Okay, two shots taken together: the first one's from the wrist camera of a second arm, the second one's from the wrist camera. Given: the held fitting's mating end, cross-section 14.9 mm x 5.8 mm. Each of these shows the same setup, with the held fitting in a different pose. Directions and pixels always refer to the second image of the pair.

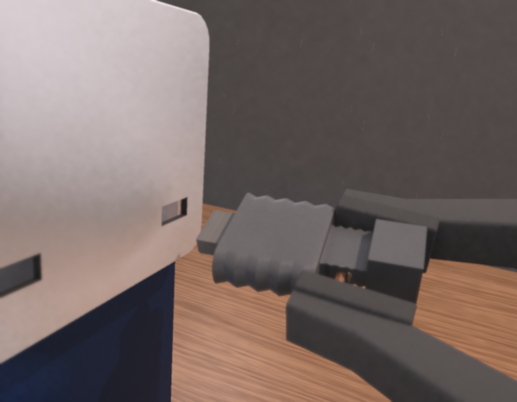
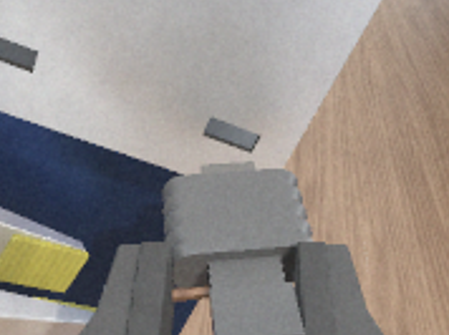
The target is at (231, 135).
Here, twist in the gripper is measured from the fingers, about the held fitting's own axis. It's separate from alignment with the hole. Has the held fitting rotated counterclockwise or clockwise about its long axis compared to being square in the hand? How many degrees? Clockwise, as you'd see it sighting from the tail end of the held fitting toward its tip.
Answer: 0°
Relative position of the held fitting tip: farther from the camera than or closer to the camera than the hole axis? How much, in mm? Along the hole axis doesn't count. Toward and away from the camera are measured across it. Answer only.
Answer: Farther, 4.4 mm
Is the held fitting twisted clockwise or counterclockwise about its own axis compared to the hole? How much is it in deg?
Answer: Counterclockwise, 25°
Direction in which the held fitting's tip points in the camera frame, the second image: [-0.12, -0.67, 0.73]
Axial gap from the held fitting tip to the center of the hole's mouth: 11.6 mm

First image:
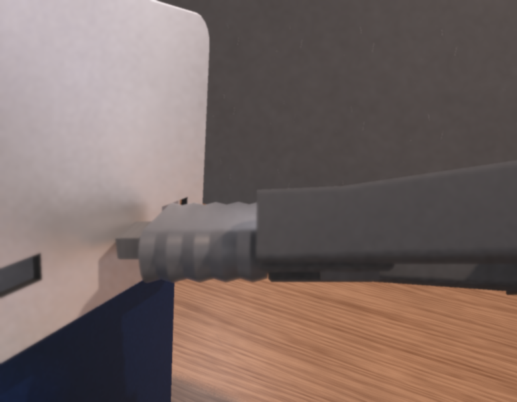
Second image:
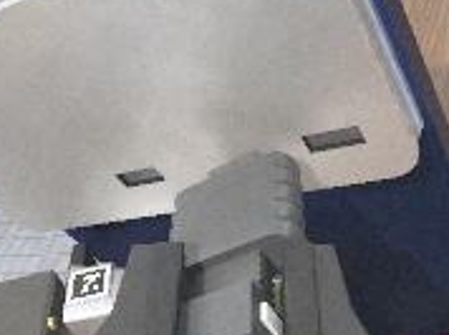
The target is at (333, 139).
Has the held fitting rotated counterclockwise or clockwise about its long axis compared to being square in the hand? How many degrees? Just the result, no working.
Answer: Counterclockwise, 29°
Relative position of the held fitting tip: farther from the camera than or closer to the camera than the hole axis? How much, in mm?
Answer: Farther, 17.5 mm
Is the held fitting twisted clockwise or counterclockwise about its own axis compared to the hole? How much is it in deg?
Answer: Counterclockwise, 1°
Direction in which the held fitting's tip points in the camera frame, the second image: [0.00, -0.70, 0.72]
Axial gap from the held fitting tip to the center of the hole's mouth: 2.5 mm
